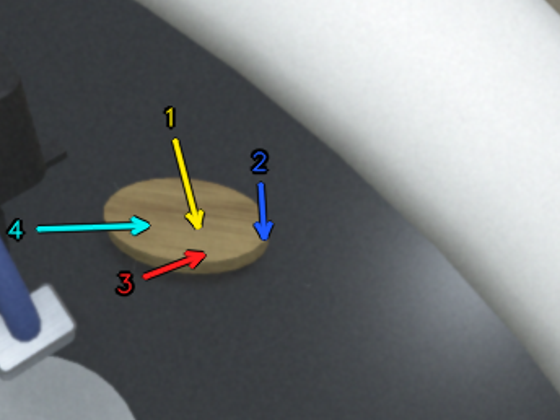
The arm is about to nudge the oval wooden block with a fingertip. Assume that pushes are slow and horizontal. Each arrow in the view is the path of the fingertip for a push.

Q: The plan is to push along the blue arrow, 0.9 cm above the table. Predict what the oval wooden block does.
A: It slides, and turns clockwise by about 20° (seen from above).
